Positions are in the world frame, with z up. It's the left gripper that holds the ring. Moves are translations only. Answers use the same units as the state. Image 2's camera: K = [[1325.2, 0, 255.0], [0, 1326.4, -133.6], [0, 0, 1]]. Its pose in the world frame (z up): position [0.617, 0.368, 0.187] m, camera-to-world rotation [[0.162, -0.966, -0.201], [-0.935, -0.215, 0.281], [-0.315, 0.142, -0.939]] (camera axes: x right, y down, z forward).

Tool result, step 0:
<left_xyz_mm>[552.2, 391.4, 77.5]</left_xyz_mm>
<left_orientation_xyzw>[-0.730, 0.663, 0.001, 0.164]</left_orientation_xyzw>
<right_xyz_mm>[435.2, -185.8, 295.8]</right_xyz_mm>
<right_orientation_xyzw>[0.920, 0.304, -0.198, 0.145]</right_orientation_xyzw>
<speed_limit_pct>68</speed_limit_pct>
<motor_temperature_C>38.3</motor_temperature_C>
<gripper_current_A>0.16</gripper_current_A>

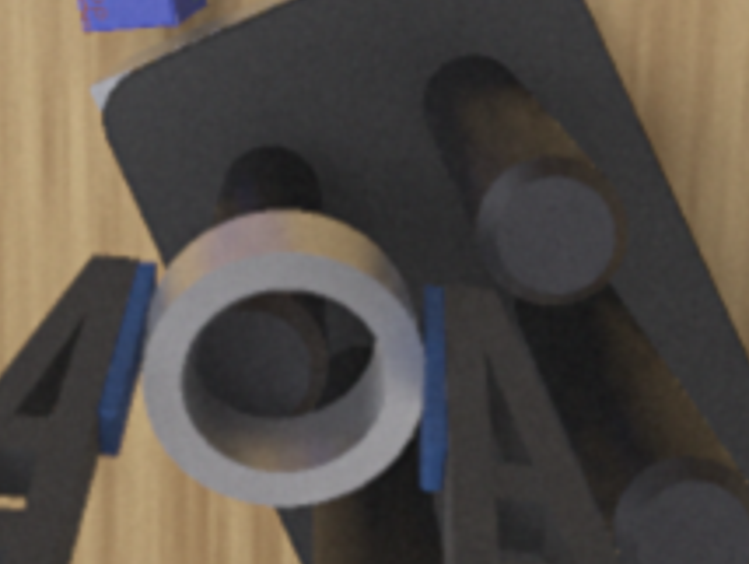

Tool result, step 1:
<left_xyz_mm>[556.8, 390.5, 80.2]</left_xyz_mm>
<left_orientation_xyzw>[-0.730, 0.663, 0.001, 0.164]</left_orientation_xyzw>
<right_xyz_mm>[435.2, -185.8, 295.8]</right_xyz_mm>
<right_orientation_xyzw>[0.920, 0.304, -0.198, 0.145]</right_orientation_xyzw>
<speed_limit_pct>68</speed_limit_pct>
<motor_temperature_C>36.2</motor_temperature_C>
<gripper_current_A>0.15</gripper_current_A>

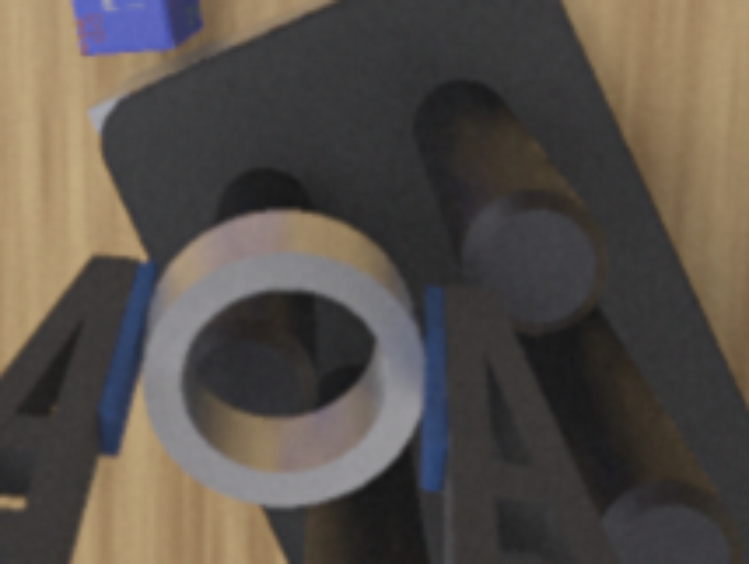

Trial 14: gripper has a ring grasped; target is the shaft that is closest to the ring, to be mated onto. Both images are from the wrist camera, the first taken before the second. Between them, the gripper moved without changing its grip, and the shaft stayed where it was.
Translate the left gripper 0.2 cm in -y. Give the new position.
[556.8, 388.5, 80.2]
